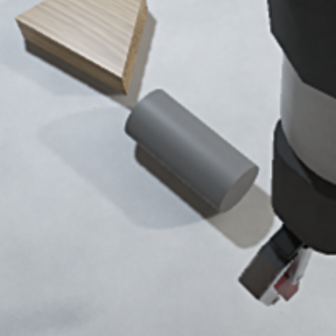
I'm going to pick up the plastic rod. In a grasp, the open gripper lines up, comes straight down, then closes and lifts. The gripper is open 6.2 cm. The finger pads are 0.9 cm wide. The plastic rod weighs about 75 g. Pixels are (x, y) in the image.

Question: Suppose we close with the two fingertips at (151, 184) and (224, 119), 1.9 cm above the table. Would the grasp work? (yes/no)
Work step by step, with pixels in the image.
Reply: Way in: clear.
The fingers overlap it by 1.7 cm from their tips.
Width at the pads: 3.6 cm
Once gripped, the pads press on it about 5° from head-on.
Weight: about 75 g
Center of mass: (191, 150), 0.1 cm horizontally from the middle of where it's gripped
The pads can hold that.
Answer: yes
